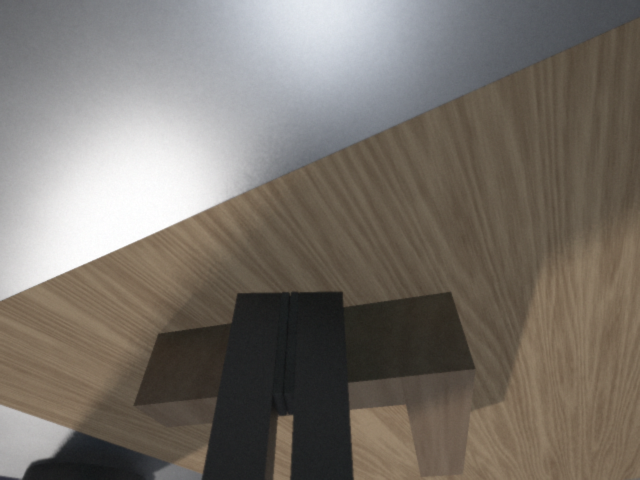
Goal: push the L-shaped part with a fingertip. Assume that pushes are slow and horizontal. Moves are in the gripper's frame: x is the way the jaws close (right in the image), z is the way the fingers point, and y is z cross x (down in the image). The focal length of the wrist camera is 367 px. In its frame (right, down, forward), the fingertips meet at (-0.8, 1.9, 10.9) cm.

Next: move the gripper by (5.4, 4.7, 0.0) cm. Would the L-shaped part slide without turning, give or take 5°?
No.

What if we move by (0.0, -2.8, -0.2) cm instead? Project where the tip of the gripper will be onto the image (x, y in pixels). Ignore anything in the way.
(282, 245)

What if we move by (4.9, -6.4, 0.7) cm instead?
(530, 72)
